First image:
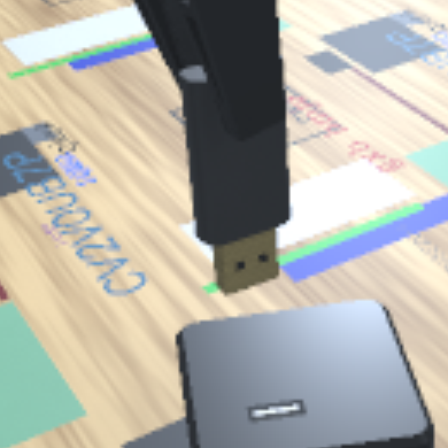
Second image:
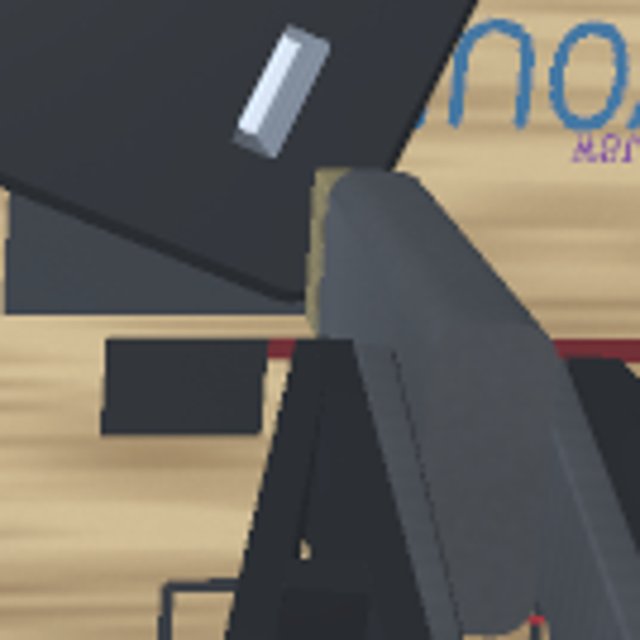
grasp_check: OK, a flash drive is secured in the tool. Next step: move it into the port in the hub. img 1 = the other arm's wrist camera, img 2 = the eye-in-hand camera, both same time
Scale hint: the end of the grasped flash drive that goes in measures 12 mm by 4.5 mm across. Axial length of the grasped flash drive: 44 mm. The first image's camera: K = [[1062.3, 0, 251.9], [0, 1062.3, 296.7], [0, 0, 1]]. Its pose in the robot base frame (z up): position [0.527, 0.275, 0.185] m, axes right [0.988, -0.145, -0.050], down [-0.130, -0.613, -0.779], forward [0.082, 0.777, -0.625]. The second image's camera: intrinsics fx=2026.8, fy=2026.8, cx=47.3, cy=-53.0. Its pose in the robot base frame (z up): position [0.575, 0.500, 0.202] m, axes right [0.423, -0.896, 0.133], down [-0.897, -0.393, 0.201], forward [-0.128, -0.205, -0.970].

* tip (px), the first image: (247, 282)
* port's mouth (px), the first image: (276, 410)
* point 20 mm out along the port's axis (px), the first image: (272, 340)
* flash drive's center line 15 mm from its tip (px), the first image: (242, 214)
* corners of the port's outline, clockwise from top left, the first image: (246, 406), (302, 399), (306, 414), (249, 422)
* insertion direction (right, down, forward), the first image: [0.05, 0.78, 0.62]
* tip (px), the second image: (338, 244)
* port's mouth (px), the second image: (281, 92)
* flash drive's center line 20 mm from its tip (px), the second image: (392, 332)
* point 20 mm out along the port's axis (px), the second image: (339, 157)
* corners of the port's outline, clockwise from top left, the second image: (288, 24), (332, 44), (275, 159), (231, 141)
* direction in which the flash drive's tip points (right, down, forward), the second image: [-0.04, -0.15, 0.99]
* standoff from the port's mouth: 33.7 mm
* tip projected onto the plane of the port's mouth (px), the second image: (240, 121)
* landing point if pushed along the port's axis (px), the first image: (255, 405)
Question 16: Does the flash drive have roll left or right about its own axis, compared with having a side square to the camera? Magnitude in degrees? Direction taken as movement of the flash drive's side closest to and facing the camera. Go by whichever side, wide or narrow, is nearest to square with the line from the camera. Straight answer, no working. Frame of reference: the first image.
28° right
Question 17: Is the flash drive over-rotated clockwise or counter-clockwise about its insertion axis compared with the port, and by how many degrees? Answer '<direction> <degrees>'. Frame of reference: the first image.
counter-clockwise 22
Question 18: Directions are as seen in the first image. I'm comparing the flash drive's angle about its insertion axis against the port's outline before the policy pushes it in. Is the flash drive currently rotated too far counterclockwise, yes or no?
Yes.
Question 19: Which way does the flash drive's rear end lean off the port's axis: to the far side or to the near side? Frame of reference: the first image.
far side
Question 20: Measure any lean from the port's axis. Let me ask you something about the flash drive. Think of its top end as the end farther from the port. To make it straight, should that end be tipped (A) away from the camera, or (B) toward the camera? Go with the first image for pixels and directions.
B
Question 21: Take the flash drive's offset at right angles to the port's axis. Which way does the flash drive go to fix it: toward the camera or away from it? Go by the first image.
Toward the camera, 2.0 mm.
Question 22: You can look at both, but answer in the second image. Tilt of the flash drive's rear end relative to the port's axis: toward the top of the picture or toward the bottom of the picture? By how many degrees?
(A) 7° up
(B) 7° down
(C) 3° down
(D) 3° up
D
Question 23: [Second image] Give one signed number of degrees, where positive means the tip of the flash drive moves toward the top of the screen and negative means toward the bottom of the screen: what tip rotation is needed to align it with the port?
3
